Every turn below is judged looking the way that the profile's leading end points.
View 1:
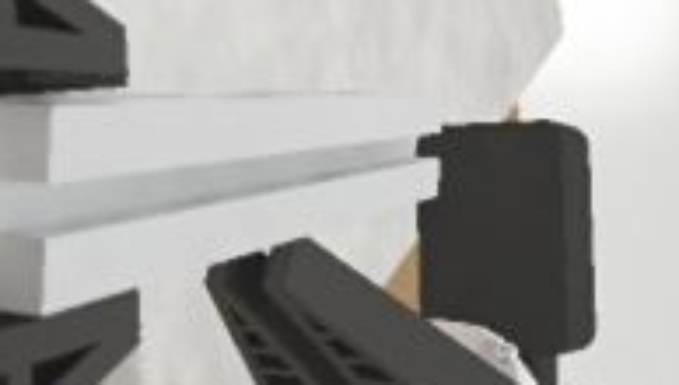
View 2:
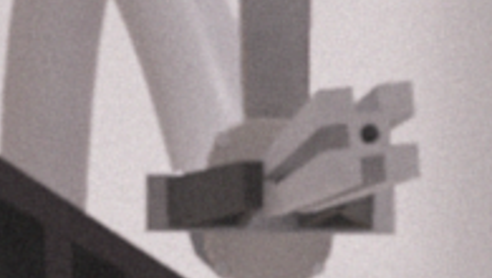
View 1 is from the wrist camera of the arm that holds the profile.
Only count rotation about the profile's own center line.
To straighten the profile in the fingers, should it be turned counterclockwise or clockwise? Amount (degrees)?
counterclockwise, 7 degrees
